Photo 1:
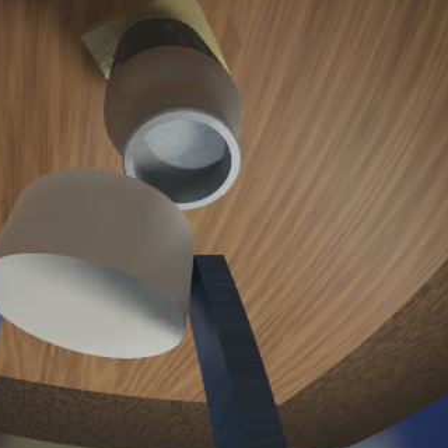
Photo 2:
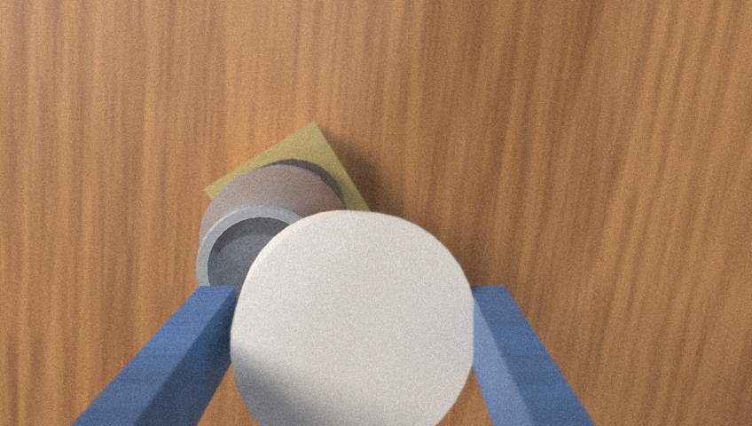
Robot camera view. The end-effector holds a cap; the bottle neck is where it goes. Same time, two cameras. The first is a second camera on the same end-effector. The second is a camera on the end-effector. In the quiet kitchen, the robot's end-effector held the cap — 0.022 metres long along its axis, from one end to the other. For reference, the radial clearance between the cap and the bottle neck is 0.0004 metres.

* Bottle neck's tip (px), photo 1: [182, 164]
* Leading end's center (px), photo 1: [102, 238]
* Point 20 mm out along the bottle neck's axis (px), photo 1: [189, 203]
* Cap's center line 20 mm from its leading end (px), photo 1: [81, 310]
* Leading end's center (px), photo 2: [342, 308]
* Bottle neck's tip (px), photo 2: [262, 269]
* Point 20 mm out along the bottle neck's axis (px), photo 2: [251, 292]
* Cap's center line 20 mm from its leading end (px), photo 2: [359, 334]
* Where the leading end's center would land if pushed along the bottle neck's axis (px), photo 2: [338, 265]
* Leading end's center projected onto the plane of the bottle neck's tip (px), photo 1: [111, 160]

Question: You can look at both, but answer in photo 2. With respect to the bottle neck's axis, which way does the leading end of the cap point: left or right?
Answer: Left

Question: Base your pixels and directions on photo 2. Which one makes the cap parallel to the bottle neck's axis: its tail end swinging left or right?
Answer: Left

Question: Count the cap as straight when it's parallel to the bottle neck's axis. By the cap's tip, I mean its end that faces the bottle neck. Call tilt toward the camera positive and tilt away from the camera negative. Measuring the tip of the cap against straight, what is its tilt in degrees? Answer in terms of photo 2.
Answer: -9°

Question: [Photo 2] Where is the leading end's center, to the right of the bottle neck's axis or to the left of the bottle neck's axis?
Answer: Right

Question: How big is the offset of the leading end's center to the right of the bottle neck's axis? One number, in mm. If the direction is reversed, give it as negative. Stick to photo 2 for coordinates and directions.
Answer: 22.0

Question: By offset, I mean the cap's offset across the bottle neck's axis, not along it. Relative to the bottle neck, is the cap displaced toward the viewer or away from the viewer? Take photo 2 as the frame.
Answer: Toward the viewer

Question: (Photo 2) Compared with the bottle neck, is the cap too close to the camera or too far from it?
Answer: Too close

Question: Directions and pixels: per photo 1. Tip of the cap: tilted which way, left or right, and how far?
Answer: 9° to the right
